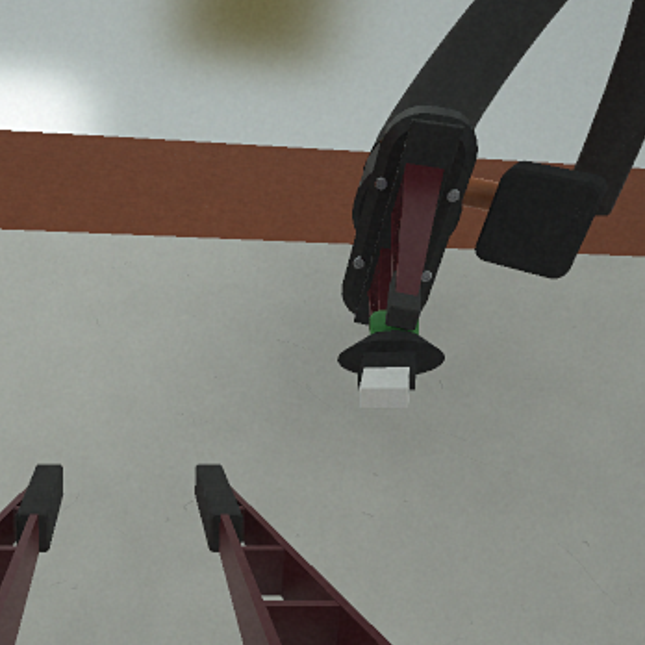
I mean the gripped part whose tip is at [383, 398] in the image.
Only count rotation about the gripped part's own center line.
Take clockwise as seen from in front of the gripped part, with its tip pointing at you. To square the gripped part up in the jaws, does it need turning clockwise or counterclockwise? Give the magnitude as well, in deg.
clockwise, 17°
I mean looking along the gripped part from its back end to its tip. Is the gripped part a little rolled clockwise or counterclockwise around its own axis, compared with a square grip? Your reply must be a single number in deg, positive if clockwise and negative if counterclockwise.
17
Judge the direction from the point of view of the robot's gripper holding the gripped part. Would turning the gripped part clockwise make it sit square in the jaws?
no
